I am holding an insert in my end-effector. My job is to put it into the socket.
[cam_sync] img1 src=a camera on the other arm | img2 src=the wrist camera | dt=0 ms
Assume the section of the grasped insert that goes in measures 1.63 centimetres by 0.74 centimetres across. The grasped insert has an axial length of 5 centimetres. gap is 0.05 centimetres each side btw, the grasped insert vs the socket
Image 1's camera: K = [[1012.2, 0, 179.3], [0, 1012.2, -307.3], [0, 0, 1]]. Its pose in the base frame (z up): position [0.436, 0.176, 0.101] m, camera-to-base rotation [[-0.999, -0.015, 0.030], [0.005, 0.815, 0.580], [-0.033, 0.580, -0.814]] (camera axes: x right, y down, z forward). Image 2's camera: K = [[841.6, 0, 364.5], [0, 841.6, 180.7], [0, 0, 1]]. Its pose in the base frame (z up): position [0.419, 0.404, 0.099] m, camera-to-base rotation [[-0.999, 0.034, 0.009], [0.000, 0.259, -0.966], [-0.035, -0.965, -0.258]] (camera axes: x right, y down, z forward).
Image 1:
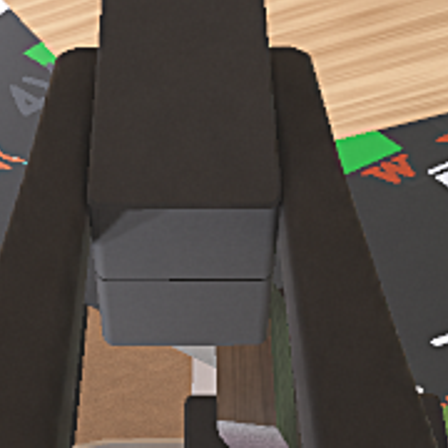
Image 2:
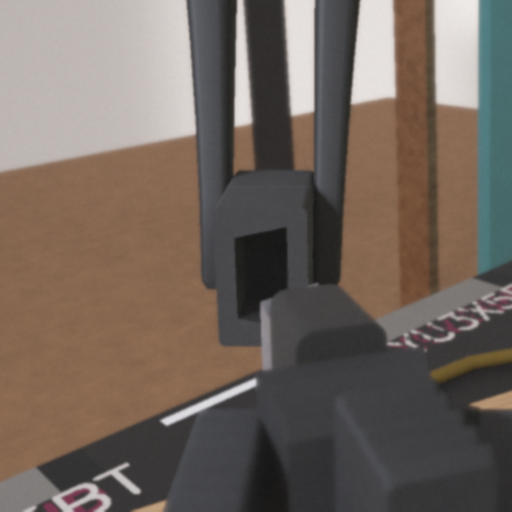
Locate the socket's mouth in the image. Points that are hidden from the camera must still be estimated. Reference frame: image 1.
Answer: [184, 211]

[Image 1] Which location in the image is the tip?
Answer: [243, 356]

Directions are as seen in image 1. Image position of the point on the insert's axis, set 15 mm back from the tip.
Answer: [279, 407]

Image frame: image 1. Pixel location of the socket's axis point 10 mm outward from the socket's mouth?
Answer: [184, 260]

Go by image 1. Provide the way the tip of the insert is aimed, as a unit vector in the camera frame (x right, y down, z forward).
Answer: [-0.32, -0.77, -0.55]

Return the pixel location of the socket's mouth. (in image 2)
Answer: [261, 278]

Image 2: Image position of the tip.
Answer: [287, 340]

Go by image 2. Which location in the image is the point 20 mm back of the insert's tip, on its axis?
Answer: [331, 417]

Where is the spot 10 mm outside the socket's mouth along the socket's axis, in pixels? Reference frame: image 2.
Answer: [254, 303]

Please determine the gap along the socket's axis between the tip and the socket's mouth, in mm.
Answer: 27

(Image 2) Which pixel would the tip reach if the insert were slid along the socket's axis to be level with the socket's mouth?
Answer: [302, 264]

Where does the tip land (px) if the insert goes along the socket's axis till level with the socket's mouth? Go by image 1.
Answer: [252, 235]

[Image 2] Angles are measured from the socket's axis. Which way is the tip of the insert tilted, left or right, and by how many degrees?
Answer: Left, 17.9 degrees

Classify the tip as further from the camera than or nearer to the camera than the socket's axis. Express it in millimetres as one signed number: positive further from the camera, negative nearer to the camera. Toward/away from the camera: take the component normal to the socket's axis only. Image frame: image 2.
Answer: -4

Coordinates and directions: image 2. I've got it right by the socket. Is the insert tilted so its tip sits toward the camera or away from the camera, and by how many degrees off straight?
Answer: Tip away from the camera, 5.3°

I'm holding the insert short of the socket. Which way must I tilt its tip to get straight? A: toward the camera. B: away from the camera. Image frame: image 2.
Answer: A

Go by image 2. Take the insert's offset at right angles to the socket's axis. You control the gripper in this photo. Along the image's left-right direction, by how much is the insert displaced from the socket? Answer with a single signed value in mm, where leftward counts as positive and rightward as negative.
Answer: -6 mm

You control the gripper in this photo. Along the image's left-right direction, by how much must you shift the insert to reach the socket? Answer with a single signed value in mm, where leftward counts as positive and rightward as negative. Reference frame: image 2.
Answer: +6 mm

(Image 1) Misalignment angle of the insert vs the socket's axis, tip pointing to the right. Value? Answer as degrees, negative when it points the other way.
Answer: -18.6

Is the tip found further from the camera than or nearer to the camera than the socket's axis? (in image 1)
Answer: nearer

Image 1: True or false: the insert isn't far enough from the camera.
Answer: True
